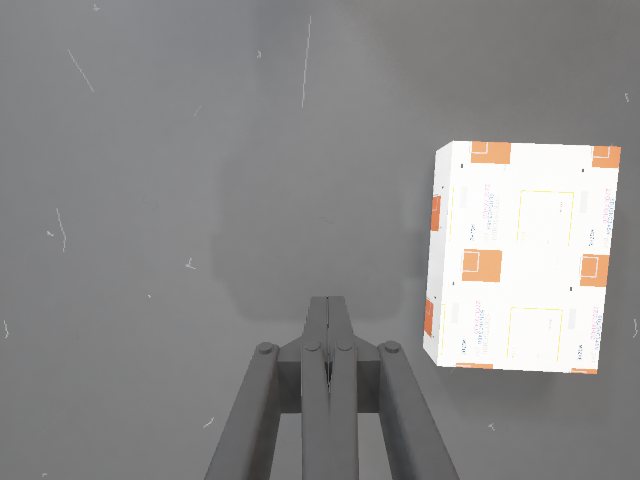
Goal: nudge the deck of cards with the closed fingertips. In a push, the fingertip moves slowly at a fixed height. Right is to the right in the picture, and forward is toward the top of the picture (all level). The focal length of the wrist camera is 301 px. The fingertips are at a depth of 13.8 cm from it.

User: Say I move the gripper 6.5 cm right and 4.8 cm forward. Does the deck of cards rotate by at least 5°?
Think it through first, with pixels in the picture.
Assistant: The push goes from (327, 316) to (473, 211).
In the picture, it goes mostly right.
The center of mass is at (512, 256). Projected to the push's height, it's at (517, 258).
The push's line passes above the center of mass.
Pushing right, above the center of mass, turns it clockwise.
Answer: Yes

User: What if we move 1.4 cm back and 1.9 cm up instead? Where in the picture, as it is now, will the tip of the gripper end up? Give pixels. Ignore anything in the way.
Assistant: (328, 366)

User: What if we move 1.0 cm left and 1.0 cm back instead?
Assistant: (306, 337)

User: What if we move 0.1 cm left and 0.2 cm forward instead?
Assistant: (324, 312)

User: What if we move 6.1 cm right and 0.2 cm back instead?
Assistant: (462, 320)
